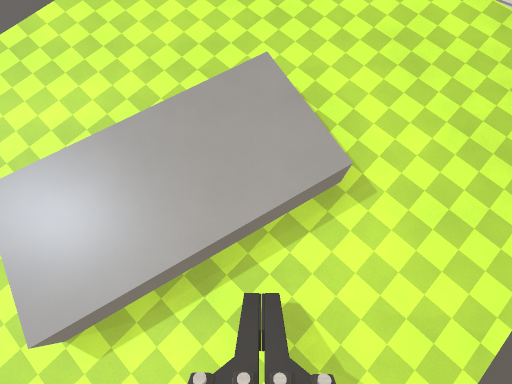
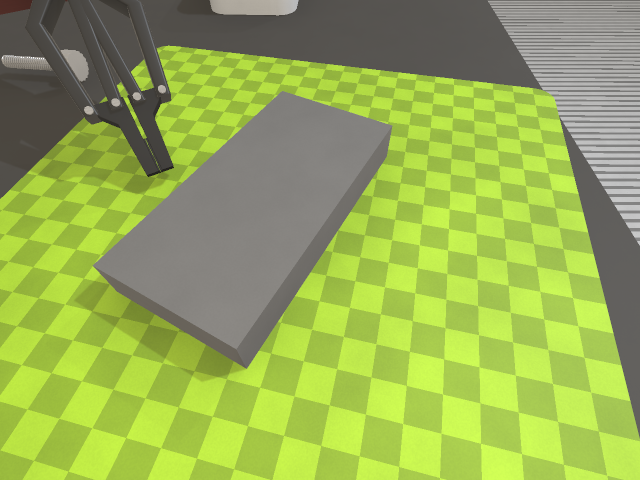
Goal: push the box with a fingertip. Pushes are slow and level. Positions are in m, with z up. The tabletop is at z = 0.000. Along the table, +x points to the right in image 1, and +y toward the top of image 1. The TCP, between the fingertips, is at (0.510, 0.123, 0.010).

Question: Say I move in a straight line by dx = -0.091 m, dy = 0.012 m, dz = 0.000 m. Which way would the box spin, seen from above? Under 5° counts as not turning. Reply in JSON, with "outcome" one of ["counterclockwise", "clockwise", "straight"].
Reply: {"outcome": "clockwise"}

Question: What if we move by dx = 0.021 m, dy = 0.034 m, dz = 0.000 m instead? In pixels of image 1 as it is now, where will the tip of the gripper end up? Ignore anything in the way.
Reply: (302, 233)
